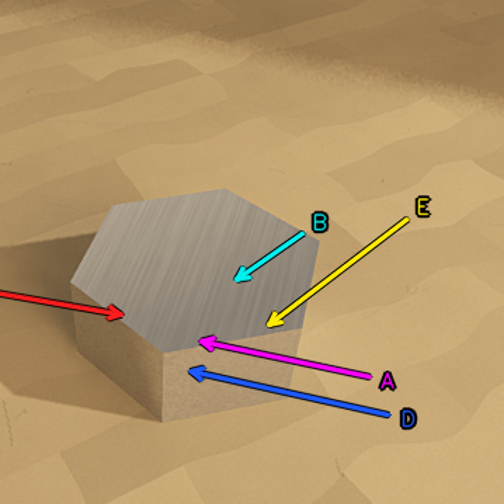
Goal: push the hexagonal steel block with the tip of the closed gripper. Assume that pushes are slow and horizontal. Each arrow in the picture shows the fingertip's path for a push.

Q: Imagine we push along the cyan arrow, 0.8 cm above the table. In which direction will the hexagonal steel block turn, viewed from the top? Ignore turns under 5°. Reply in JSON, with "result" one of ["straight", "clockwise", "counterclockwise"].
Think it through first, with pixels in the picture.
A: The push goes from [302, 233] to [237, 279].
In the picture, it goes mostly left.
The center of mass is at [195, 297]. Projected to the push's height, it's at [195, 309].
The push's line passes through the center of mass.
Pushing left, through the center of mass, slides it with almost no turn.
Answer: {"result": "straight"}
